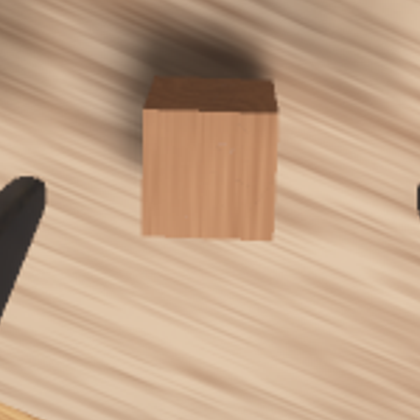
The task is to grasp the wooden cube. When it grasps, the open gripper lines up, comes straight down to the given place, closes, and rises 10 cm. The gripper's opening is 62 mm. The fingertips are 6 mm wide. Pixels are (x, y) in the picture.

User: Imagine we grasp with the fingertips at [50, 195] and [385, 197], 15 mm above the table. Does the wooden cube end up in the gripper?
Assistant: Yes.
